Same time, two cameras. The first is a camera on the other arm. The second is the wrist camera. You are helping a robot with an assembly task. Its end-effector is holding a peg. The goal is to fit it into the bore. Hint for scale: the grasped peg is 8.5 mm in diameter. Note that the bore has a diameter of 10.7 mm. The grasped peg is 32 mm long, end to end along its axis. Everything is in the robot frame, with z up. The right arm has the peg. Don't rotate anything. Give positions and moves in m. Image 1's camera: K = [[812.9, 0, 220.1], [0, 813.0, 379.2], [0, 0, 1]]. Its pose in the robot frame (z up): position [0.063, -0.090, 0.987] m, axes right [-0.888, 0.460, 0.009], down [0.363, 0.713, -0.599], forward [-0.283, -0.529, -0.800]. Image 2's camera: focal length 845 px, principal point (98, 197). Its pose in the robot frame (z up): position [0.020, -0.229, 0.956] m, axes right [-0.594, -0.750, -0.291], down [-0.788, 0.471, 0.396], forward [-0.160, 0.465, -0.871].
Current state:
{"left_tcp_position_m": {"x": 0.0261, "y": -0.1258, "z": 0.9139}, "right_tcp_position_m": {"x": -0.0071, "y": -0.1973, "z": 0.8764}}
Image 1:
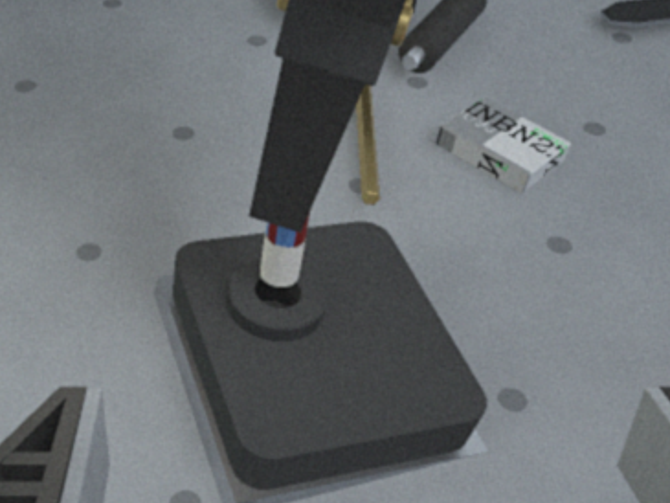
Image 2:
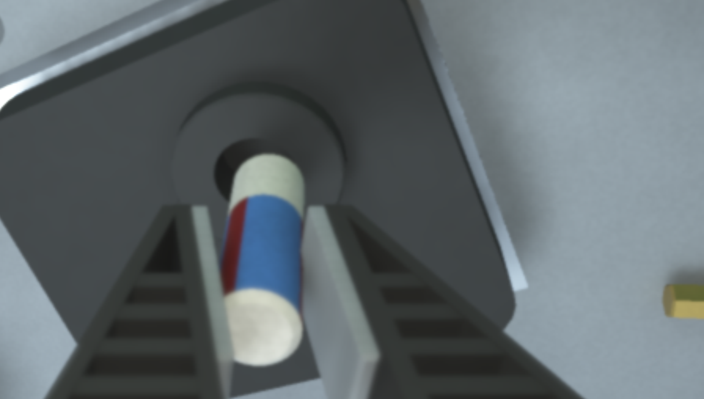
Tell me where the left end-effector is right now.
{"x": 0.0261, "y": -0.1258, "z": 0.9139}
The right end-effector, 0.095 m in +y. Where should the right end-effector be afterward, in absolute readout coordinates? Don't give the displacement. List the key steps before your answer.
Now at {"x": -0.0071, "y": -0.1973, "z": 0.8764}
Move by {"x": 0.0000, "y": 0.0950, "z": 0.0000}
x: -0.0071 + 0.0000 = -0.0071
y: -0.1973 + 0.0950 = -0.1023
z: 0.8764 + 0.0000 = 0.8764
Answer: {"x": -0.0071, "y": -0.1023, "z": 0.8764}
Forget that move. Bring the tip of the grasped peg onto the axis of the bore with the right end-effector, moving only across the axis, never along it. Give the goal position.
{"x": -0.0063, "y": -0.1955, "z": 0.8764}
